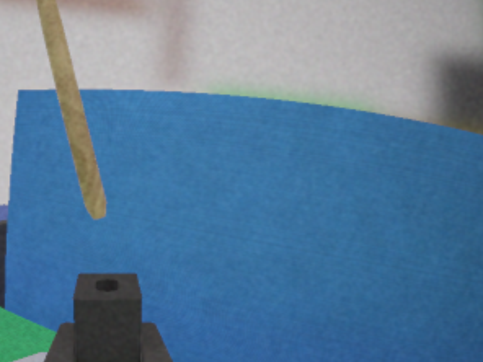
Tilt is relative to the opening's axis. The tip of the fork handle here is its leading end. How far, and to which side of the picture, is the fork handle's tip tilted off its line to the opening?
13° to the right
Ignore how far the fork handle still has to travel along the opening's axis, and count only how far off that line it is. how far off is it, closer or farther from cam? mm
farther, 3 mm
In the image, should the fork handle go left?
No
